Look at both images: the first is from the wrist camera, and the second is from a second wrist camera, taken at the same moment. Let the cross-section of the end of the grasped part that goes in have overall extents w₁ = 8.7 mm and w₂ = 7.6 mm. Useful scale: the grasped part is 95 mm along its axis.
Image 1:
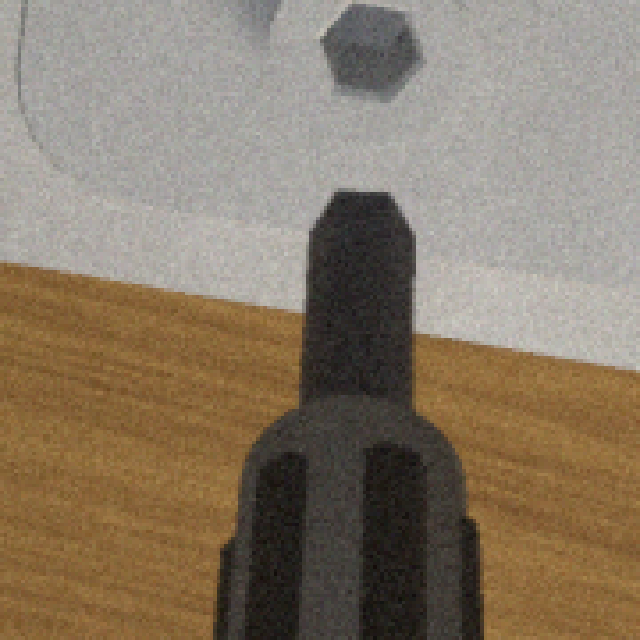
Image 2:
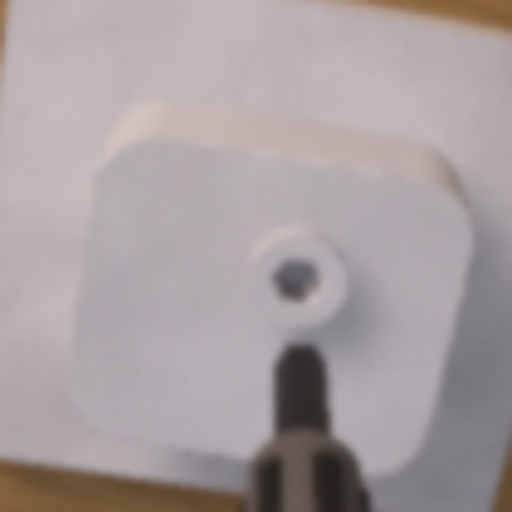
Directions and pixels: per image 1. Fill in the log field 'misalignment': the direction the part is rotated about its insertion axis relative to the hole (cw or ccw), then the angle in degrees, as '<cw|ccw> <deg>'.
ccw 10
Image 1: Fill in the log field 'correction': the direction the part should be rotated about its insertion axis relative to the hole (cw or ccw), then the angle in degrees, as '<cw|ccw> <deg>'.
cw 10
